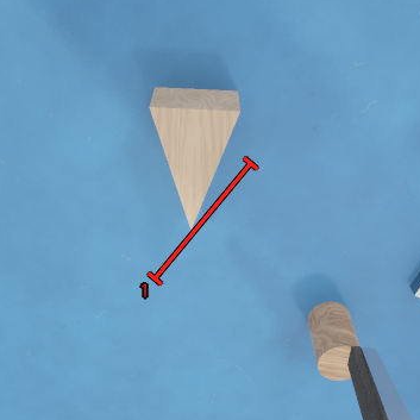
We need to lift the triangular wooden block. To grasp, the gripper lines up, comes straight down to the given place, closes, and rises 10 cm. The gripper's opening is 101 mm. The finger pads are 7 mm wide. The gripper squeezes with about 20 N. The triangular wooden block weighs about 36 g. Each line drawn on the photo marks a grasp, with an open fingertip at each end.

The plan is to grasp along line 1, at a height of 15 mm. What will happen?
The fingers miss it, and close on air.
